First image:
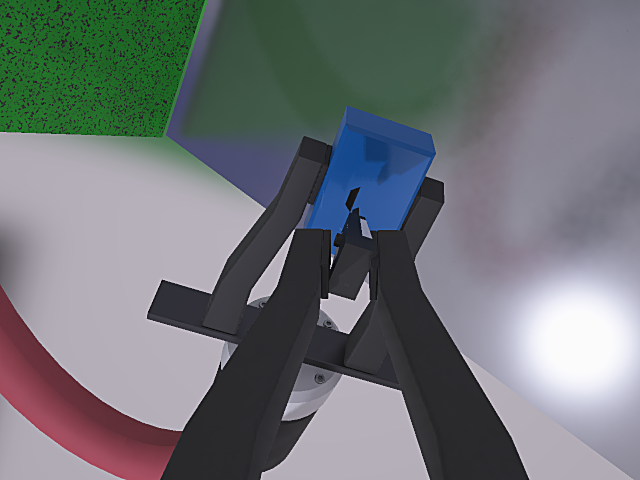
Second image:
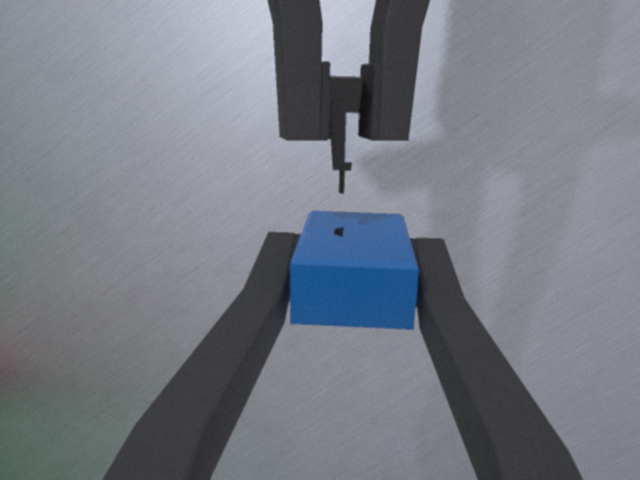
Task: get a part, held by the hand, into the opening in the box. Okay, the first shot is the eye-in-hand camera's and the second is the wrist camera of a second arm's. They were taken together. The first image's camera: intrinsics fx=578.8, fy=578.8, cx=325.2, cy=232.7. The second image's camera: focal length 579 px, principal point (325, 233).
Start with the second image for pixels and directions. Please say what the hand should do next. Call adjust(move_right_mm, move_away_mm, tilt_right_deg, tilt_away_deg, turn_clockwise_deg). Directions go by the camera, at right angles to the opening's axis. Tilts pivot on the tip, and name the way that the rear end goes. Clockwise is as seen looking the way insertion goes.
adjust(-0.5, 0.0, 0, 0, 0)
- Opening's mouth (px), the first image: (351, 198)
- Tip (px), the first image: (352, 216)
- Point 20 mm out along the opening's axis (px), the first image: (350, 229)
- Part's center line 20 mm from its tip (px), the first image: (351, 251)
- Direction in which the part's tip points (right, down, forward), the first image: [0.06, -0.53, 0.84]
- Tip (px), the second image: (341, 191)
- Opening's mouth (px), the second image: (338, 231)
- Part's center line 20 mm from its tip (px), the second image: (344, 118)
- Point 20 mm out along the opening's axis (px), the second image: (340, 161)
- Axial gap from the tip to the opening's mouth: 12 mm
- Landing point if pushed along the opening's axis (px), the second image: (340, 231)
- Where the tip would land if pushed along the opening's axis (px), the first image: (352, 198)
